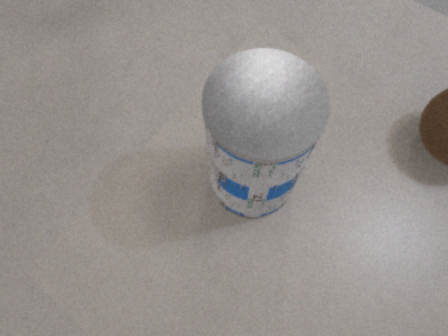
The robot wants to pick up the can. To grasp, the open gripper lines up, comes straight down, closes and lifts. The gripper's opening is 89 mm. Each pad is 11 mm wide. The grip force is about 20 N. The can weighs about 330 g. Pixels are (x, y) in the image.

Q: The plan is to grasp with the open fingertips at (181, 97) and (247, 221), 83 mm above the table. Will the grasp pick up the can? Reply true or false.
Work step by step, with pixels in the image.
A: Way in: clear.
The fingers overlap it by 39 mm from their tips.
They meet a corner or a slope.
That's too steep for friction to hold.
Answer: false
